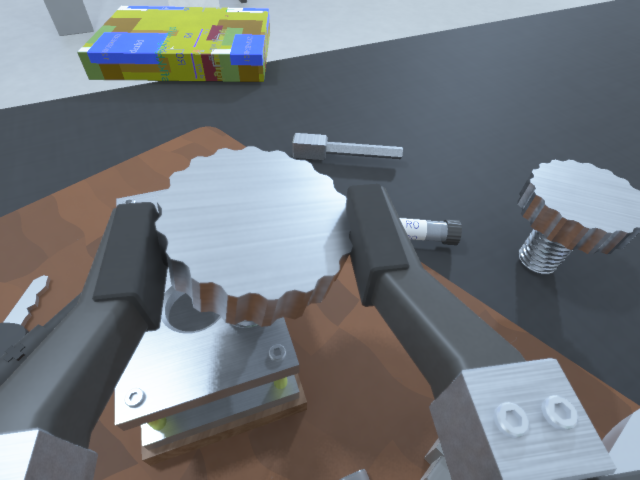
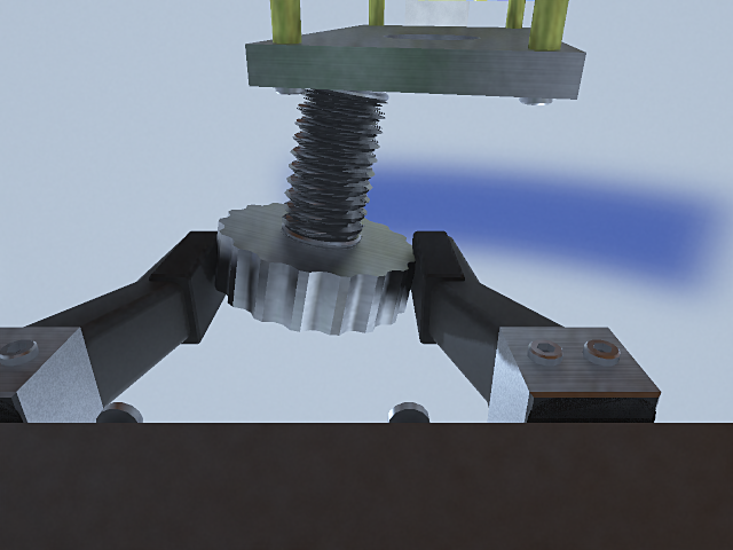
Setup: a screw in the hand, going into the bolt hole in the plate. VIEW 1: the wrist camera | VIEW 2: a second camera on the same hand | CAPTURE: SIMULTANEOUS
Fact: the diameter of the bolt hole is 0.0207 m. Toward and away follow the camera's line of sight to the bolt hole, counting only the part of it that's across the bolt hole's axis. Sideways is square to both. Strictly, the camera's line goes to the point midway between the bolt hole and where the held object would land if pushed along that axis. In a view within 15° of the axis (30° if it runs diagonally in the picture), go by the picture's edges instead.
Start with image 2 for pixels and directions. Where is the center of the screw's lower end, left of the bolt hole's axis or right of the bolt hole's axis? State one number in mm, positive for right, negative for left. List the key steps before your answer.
Leading end at (345, 85), bolt hole at (429, 70)
Gap along the axis ≈ 2.7 mm
Pushed straight in, it lands at (345, 71)
Its miss has a component of 83.4 px left
Scale that way ≈ 4.63 px/mm
Offset = 83.4 / 4.63 = 18.0 mm
Answer: -18.0

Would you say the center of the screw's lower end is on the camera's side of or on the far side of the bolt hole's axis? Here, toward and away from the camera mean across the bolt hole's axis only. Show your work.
Image 2: leading end at (345, 85), bolt hole at (429, 70)
Image 1: leading end at (245, 302), bolt hole at (194, 302)
Let g be the gap along the axis, d the offset away from image 2's camera, and s the offset to the right in image 2
s ≈ -18.0 mm
In image 2 it looks 3.3 mm out along the axis: 0.99 g - 0.1 d - 0.01 s = 3.3
In image 1 it looks -6.8 mm out along the axis: 0.57 g + 0.77 d + 0.27 s = -6.8
Solving: g = 2.7 mm, d = -4.5 mm
Answer: Camera's side

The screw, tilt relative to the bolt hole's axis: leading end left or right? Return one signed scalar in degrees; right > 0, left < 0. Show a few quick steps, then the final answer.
Leading end at (345, 85)
30 mm back along its center line: (324, 217)
If it were straight, that would be at (347, 215)
The difference has a component of 21.8 px left
At about 4.15 px/mm, that's 21.8 / 4.15 = 5.3 mm
Its tail end leans asin(5.3 / 30) = 10° that way, so its leading end points right
Answer: +10

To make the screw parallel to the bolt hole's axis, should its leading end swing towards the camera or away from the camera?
Towards
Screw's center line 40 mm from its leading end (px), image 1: (257, 231)
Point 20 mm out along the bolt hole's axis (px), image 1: (180, 268)
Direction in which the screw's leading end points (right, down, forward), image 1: [-0.21, 0.60, 0.77]
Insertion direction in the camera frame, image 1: [-0.03, 0.67, 0.74]
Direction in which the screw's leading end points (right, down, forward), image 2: [0.19, -0.90, -0.38]
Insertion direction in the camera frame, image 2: [0.01, -0.88, -0.47]
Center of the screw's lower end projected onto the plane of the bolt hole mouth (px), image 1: (246, 306)

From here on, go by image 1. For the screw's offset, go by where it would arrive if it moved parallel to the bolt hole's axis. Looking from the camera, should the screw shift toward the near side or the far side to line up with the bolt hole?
Far side

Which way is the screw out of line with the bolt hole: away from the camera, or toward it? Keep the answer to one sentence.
It is out of line toward the camera.
